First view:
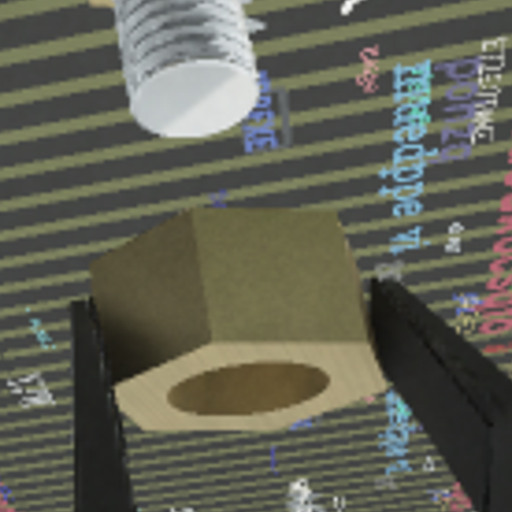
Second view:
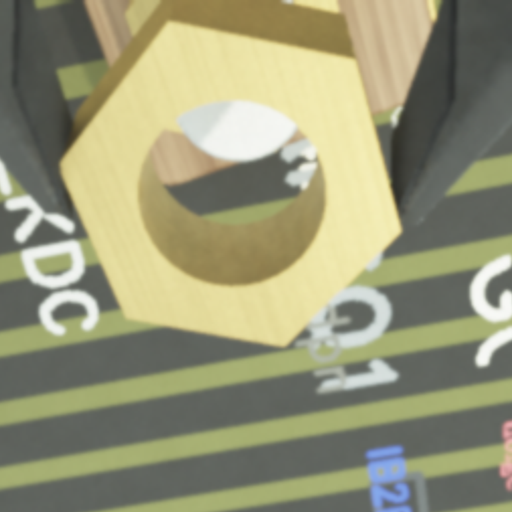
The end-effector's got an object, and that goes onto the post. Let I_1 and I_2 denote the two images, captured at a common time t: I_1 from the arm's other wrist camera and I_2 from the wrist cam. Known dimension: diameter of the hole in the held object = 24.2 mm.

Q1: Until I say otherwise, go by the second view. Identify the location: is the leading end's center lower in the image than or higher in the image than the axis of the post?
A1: Higher
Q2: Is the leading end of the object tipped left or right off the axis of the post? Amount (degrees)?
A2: 0°
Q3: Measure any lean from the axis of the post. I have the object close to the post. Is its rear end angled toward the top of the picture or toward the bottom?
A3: Bottom
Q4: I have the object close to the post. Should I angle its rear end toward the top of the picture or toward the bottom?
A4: Top
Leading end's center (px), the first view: (225, 263)
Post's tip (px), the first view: (195, 102)
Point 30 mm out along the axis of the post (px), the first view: (225, 251)
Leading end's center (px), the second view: (234, 141)
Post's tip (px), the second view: (239, 90)
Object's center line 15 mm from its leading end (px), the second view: (232, 182)
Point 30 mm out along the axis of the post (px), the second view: (238, 142)
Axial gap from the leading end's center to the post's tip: 32.4 mm
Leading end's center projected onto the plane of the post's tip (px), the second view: (235, 85)
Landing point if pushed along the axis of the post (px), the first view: (192, 100)
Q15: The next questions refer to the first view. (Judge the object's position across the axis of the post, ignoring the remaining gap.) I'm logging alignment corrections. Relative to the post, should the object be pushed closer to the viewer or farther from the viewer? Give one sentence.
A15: It should be pushed farther from the viewer.
